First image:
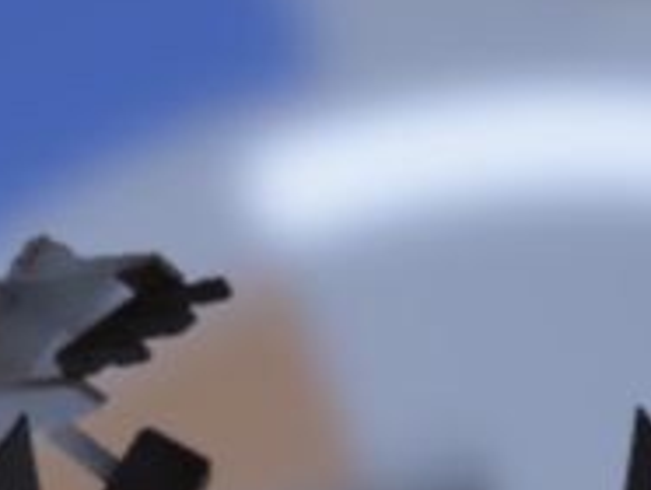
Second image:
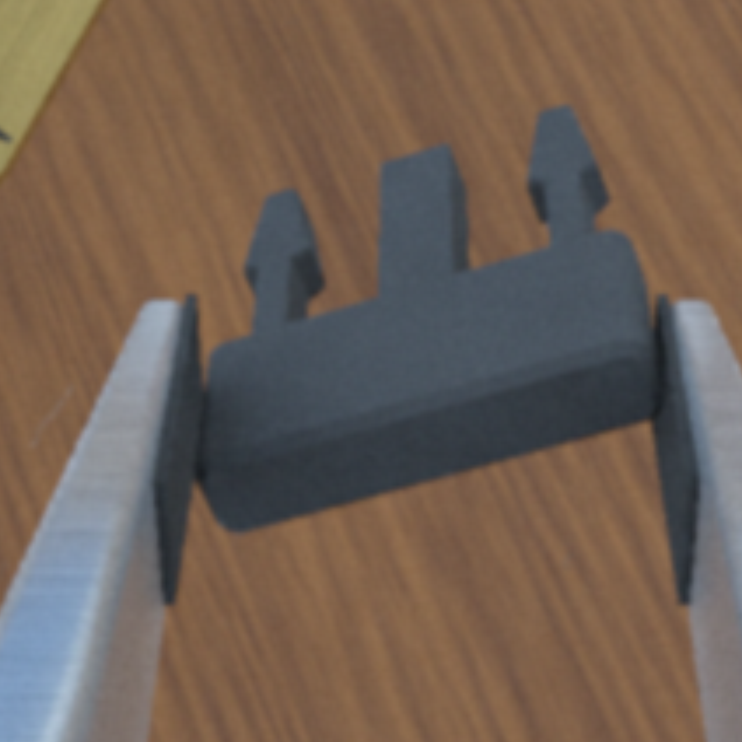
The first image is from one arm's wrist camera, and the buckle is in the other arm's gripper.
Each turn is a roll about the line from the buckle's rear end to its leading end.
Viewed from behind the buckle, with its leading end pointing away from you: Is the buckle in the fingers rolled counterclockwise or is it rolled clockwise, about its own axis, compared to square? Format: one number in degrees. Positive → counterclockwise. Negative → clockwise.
19
